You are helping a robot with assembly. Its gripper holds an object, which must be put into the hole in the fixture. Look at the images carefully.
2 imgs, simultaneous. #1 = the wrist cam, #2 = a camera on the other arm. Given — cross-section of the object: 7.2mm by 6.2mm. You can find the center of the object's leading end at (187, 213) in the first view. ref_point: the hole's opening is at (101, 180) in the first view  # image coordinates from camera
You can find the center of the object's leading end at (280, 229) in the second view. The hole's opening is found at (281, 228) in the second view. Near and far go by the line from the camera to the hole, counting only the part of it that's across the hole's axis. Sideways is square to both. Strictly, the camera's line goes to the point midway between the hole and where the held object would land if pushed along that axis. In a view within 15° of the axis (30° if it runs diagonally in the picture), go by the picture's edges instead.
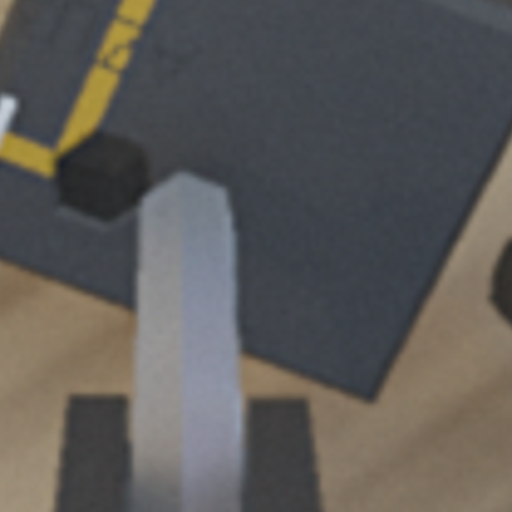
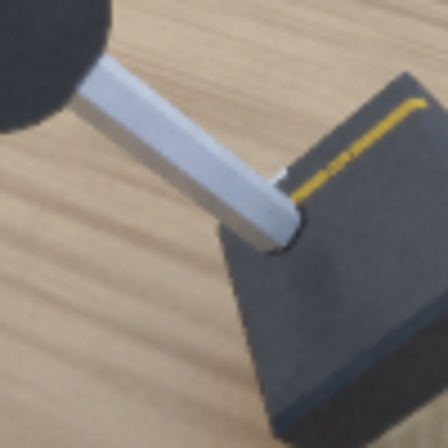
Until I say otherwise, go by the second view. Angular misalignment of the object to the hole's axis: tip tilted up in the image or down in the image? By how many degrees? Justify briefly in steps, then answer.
Tip at (280, 229)
30 mm back along its center line: (101, 92)
If it were straight, that would be at (101, 91)
The difference has a component of 0.2 px down in the image
At about 9.38 px/mm, that's 0.2 / 9.38 = 0.0 mm
Its back end leans asin(0.0 / 30) = 0° that way
=> 0 degrees
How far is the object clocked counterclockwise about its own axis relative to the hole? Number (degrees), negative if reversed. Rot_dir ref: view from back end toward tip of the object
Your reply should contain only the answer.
0
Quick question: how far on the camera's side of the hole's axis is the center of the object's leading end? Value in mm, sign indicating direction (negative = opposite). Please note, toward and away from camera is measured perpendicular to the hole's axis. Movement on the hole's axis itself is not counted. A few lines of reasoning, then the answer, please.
The second view: tip at (280, 229), hole at (281, 228)
The first view: tip at (187, 213), hole at (101, 180)
Let g be the gap along the axis, d the offset away from the second view's camera, and s the offset downward in the second view
s ≈ 0.1 mm
In the second view it looks 0.1 mm out along the axis: 0.8 g + 0.6 d = 0.1
In the first view it looks 6.4 mm across the axis (right is positive): -1.0 d + 0.06 s = 6.4
Solving: g = 4.9 mm, d = -6.4 mm
=> 6.4
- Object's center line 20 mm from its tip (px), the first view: (188, 355)
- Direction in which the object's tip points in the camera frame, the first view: [0.06, -0.32, 0.95]
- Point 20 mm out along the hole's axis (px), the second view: (173, 145)
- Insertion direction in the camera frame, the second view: [0.68, 0.49, 0.54]
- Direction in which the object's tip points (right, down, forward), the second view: [0.68, 0.49, 0.54]
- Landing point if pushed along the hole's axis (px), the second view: (305, 248)
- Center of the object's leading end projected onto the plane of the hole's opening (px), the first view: (187, 184)
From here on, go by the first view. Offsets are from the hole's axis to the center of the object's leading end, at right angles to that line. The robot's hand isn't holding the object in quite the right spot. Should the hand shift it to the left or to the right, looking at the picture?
It should shift it to the left.
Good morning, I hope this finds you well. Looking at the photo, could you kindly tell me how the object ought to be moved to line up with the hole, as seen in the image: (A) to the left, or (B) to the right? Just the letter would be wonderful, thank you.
A
